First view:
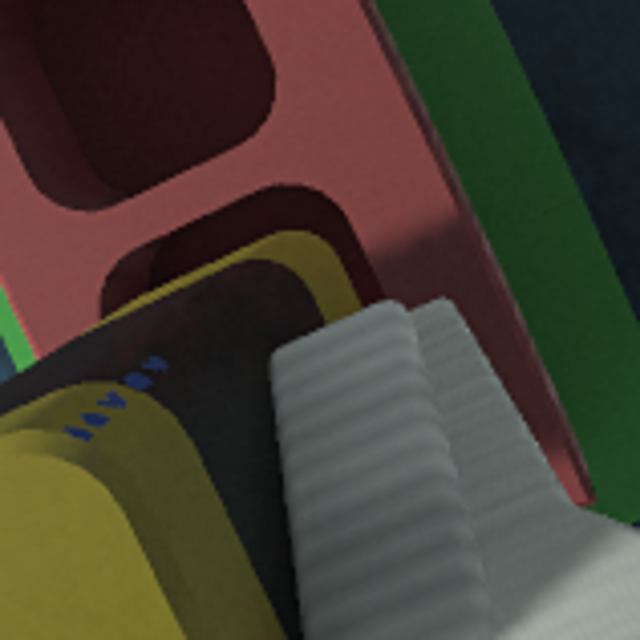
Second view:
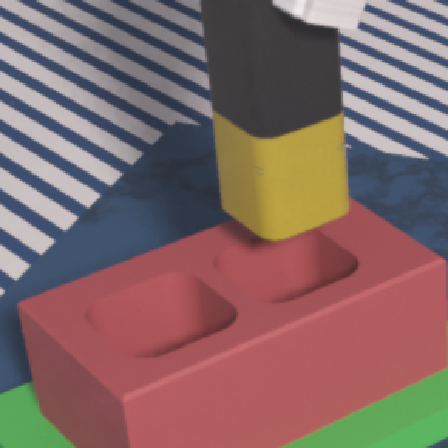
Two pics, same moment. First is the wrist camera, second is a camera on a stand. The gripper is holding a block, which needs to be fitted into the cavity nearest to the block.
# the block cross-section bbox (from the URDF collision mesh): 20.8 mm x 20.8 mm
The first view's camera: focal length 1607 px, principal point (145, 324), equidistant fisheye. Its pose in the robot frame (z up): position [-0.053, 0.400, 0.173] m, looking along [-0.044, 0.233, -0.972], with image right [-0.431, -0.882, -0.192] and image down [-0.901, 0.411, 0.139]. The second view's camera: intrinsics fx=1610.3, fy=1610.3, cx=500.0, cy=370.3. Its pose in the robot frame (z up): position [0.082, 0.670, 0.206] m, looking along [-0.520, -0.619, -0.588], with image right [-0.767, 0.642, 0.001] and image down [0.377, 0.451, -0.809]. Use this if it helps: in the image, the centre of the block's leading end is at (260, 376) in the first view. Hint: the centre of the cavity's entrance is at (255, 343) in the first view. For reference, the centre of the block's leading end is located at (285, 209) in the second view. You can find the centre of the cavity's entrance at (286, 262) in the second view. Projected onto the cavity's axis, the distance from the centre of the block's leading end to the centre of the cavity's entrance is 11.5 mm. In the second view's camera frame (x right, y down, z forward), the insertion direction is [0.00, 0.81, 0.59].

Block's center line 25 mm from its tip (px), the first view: (211, 440)
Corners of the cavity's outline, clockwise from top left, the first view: (76, 276), (320, 159), (438, 411), (192, 518)
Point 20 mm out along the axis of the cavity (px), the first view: (224, 381)
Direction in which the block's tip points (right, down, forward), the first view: [0.20, -0.14, 0.97]
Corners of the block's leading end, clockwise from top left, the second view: (219, 205), (298, 176), (352, 212), (272, 245)
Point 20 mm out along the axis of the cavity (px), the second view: (278, 177)
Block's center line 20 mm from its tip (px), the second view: (278, 121)
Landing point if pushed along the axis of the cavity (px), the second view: (289, 257)
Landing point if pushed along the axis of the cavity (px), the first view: (275, 355)
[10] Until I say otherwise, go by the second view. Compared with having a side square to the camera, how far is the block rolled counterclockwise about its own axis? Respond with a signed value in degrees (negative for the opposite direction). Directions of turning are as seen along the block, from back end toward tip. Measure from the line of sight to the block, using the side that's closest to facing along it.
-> +31.5
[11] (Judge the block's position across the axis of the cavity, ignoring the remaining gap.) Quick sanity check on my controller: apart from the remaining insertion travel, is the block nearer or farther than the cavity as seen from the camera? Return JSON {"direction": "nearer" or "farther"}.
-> {"direction": "farther"}
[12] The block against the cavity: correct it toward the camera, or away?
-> toward the camera
